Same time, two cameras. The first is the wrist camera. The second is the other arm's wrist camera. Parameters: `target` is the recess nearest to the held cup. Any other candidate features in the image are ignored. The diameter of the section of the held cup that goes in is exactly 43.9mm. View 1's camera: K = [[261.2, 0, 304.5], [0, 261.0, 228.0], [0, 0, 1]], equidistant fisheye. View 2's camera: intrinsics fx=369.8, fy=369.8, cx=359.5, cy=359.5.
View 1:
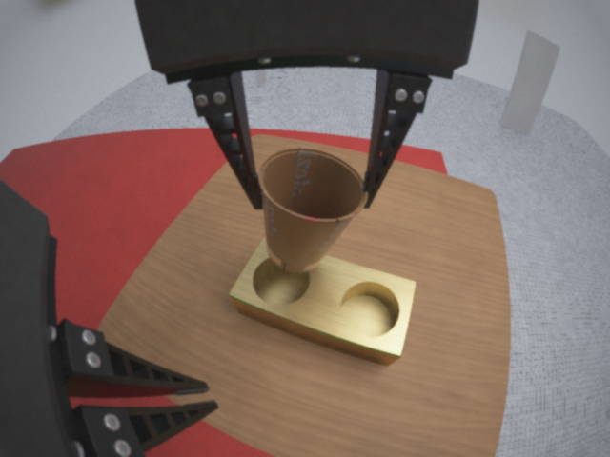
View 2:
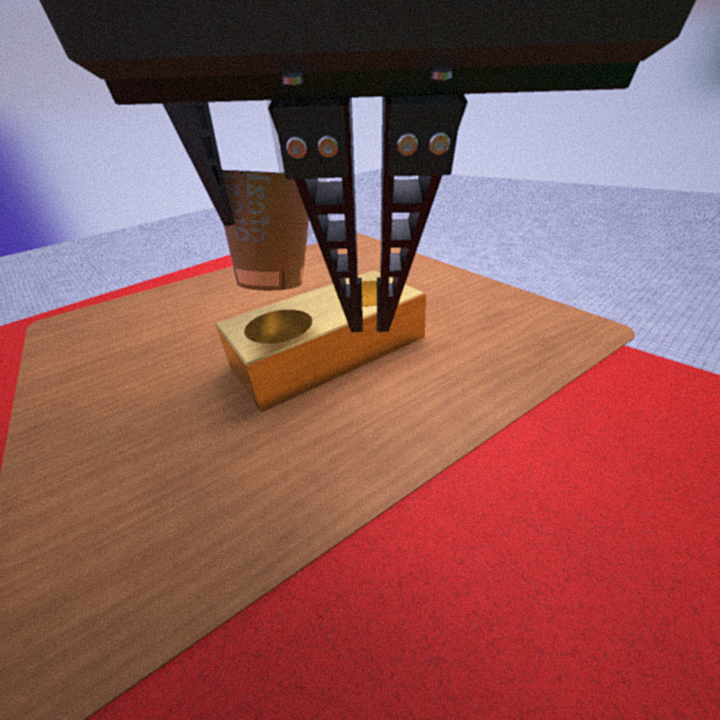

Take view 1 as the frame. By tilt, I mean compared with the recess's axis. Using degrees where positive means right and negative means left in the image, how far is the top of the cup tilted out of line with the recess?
12°
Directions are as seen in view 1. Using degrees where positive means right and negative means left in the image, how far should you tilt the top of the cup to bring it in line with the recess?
-12°
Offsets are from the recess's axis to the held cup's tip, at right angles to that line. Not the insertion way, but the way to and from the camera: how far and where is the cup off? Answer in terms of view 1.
12 mm too far from the camera
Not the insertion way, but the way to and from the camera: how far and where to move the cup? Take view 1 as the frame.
12 mm closer to the camera
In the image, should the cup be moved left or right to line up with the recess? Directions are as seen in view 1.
Left
